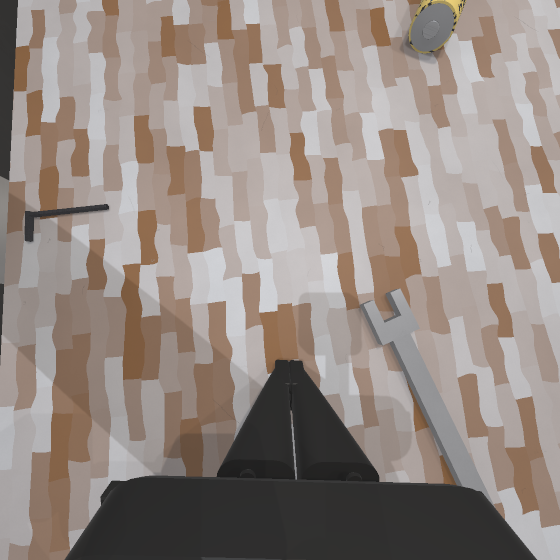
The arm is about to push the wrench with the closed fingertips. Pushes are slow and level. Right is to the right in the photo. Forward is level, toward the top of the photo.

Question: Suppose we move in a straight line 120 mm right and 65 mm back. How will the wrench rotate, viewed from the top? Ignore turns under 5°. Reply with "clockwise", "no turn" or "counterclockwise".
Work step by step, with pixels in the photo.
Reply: The push goes from (288, 371) to (471, 475).
In the photo, it goes mostly right.
The center of mass is at (426, 393).
The push's line passes below the center of mass.
Pushing right, below the center of mass, turns it counterclockwise.
Answer: counterclockwise

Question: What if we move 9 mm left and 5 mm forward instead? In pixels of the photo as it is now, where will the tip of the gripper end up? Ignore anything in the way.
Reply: (275, 364)

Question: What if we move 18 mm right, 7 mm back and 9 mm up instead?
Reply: (317, 387)

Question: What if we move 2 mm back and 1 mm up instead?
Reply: (288, 375)

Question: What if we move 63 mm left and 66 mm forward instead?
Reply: (200, 275)
